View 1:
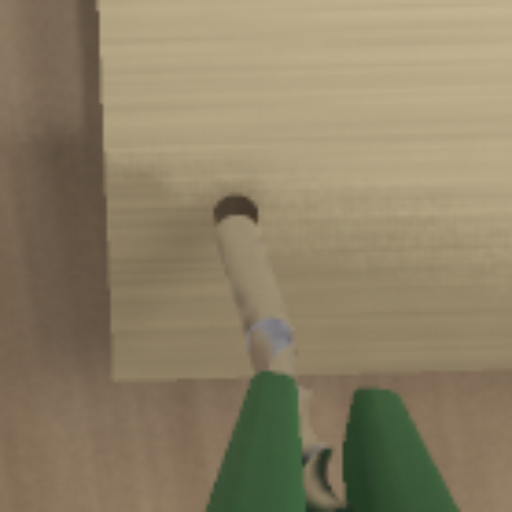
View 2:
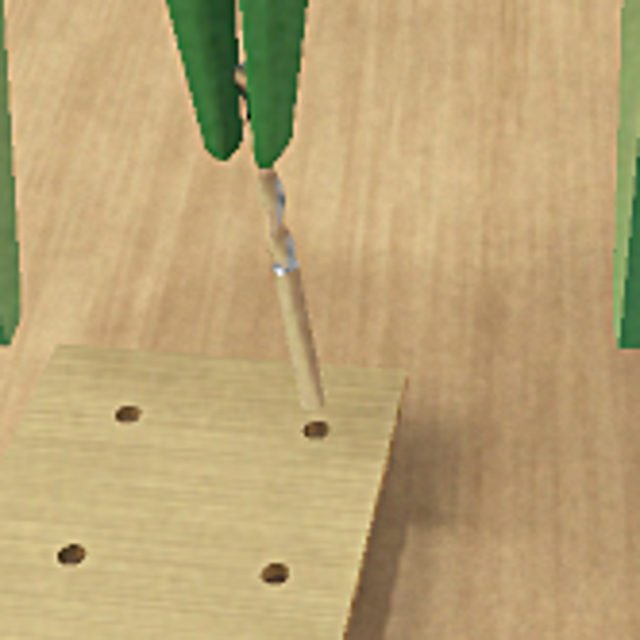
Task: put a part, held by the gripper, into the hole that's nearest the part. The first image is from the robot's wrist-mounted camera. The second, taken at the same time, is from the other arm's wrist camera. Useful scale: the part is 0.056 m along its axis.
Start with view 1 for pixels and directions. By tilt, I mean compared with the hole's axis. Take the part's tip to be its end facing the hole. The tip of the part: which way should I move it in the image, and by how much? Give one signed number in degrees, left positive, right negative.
-5°
